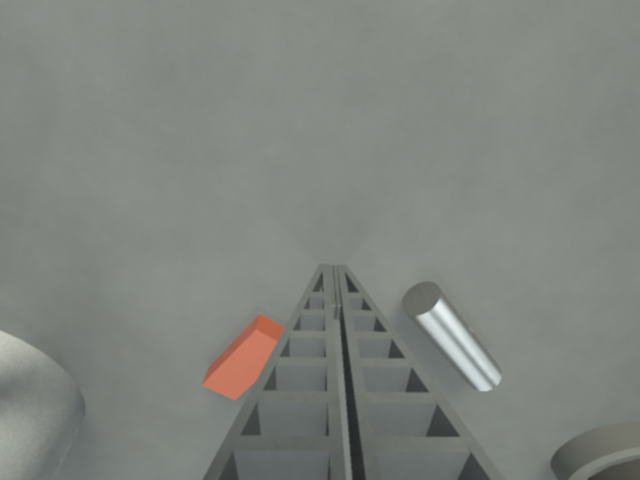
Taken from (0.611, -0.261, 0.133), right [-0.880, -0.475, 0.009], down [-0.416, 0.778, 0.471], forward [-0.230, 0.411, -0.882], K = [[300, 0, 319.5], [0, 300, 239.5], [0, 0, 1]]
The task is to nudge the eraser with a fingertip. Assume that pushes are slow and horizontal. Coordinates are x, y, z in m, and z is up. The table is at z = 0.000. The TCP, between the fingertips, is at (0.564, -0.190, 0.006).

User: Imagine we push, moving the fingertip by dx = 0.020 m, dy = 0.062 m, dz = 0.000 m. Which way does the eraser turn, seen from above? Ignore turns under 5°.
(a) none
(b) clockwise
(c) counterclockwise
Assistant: c

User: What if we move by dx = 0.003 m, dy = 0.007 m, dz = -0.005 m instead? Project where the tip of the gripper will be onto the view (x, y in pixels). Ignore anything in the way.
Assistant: (320, 273)

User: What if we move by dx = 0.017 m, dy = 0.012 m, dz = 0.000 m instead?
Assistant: (292, 276)

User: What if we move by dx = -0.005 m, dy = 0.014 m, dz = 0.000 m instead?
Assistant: (328, 293)
